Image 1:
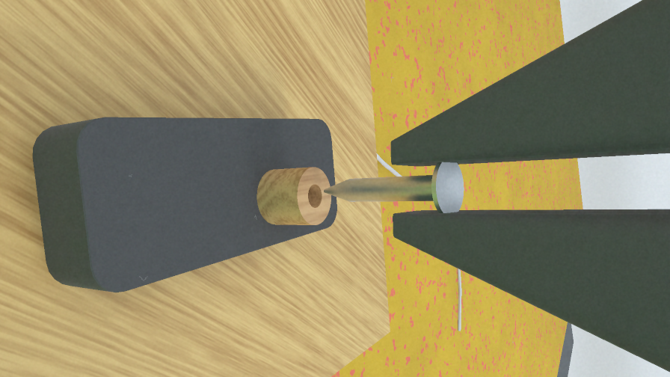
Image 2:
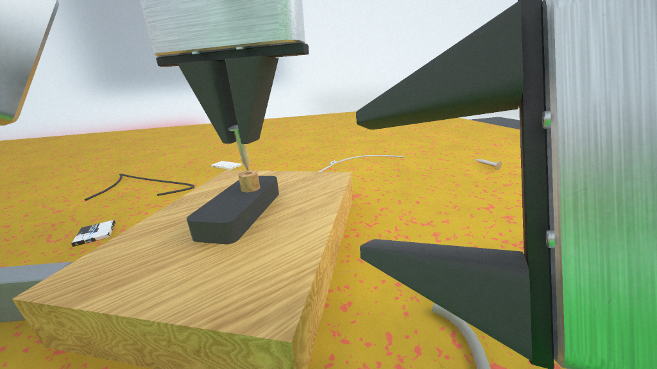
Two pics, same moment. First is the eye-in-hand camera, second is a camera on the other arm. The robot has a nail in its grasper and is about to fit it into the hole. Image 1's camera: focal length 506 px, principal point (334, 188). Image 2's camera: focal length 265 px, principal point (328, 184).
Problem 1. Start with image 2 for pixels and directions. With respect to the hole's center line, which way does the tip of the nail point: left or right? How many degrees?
3.9° right
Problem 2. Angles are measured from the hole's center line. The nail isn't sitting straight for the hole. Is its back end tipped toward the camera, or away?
Toward
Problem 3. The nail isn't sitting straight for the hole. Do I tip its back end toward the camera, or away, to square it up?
Away
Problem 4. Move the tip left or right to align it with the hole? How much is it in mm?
0.4 mm left
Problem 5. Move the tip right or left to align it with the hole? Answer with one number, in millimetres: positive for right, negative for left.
-0.4
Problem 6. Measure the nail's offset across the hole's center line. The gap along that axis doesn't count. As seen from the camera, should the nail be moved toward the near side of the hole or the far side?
near
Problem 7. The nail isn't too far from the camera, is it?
Yes, it is.
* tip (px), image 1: (324, 191)
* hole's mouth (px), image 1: (315, 196)
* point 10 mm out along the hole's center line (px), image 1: (348, 195)
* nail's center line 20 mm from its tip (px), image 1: (389, 189)
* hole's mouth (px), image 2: (248, 173)
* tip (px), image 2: (248, 170)
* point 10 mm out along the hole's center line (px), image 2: (245, 161)
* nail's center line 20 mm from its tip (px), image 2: (241, 146)
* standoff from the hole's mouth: 1.4 mm
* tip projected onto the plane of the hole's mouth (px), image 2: (248, 172)
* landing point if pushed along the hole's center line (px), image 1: (320, 191)
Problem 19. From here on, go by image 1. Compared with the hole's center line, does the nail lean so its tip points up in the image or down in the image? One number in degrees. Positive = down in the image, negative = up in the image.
-0.1
